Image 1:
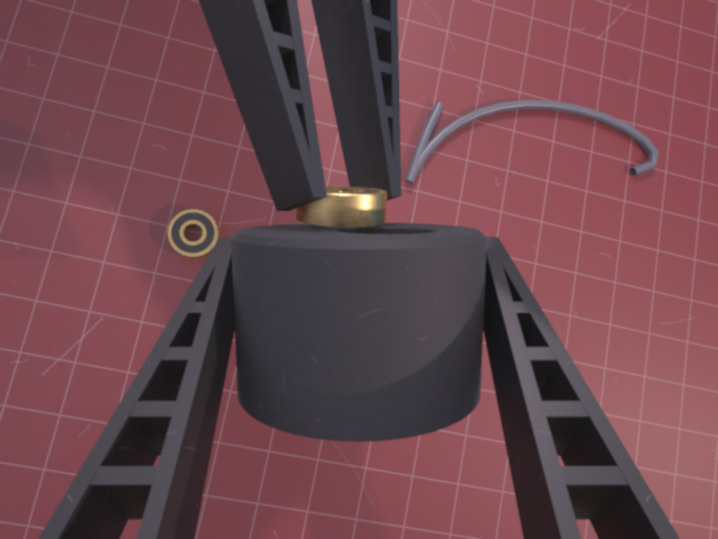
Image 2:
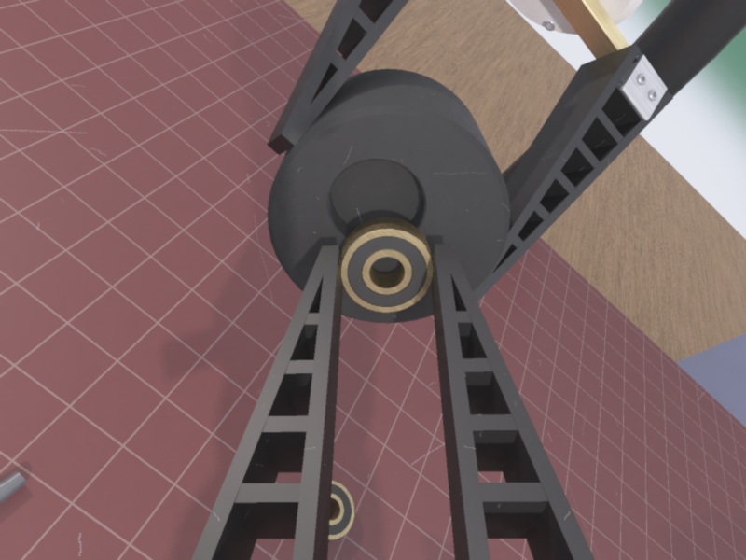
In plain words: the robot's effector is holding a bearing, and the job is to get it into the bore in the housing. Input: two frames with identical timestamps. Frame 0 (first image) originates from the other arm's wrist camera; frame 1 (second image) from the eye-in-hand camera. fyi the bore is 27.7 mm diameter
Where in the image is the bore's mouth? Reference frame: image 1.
(386, 230)
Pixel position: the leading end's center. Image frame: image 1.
(340, 219)
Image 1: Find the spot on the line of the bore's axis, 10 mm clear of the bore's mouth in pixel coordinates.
(387, 194)
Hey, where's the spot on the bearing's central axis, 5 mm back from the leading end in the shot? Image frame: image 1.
(341, 203)
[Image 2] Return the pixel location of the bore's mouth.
(376, 206)
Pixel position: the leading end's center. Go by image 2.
(385, 259)
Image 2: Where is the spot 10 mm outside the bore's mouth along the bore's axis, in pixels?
(376, 222)
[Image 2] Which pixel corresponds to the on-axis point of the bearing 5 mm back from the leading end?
(386, 266)
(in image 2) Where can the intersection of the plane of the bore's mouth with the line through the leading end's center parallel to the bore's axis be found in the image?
(385, 255)
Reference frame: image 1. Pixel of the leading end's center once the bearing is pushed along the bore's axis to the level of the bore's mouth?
(340, 227)
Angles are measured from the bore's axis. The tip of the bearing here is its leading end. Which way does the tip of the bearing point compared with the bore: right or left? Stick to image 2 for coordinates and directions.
Left
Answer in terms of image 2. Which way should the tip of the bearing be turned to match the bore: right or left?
Right
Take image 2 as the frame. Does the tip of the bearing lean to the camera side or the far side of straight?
It leans to the far side, by 5°.
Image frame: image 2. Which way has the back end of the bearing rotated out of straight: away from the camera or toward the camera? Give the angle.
Toward the camera, 5°
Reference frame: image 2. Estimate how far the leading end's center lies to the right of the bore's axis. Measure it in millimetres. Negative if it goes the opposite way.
2.9
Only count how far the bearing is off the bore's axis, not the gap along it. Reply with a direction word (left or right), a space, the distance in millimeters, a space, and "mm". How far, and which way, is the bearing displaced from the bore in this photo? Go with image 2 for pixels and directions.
right 2.9 mm
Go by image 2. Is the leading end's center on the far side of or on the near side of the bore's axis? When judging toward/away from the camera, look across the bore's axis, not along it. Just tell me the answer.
Far side
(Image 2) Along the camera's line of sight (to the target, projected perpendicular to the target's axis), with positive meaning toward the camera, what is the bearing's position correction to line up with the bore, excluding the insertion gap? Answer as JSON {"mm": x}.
{"mm": 16.2}
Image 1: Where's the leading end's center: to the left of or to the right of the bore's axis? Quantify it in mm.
Left, 13.4 mm
